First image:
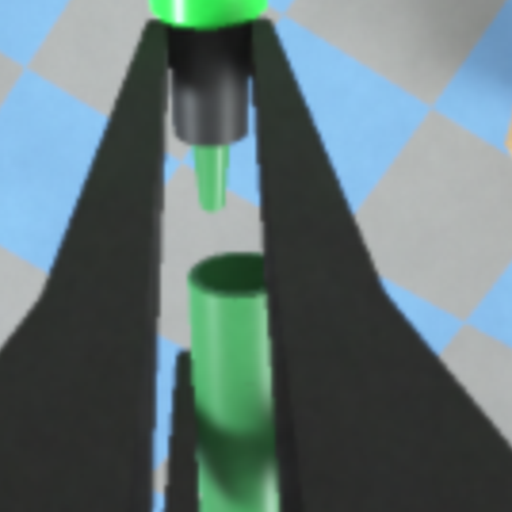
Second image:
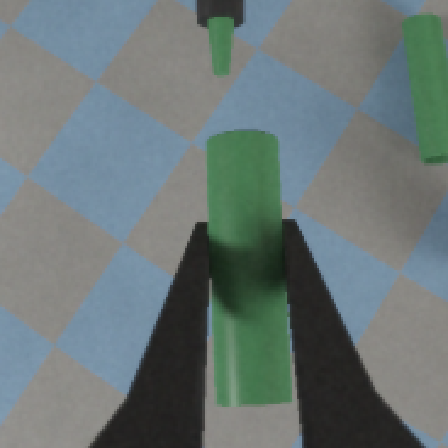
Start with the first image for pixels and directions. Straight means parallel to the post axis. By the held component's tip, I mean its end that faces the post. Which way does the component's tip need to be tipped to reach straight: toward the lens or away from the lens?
Toward the lens, by 4.6°.

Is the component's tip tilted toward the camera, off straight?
No.

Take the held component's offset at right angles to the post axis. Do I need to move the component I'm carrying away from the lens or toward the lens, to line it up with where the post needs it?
I need to move it toward the lens.

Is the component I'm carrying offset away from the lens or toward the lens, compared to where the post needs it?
It's offset away from the lens.

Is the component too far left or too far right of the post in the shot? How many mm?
Right, 3.3 mm

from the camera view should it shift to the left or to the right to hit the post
to the left
